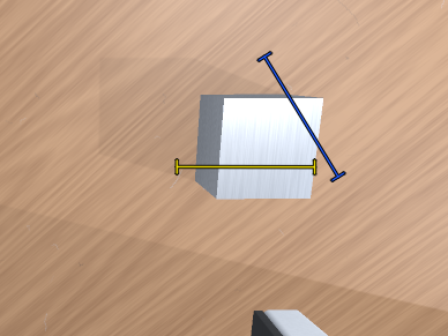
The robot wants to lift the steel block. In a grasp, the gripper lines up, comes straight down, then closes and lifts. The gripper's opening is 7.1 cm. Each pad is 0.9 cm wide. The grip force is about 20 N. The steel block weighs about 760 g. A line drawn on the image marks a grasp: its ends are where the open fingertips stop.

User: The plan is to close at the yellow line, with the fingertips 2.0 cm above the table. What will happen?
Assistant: It's held firmly, and lifts cleanly.
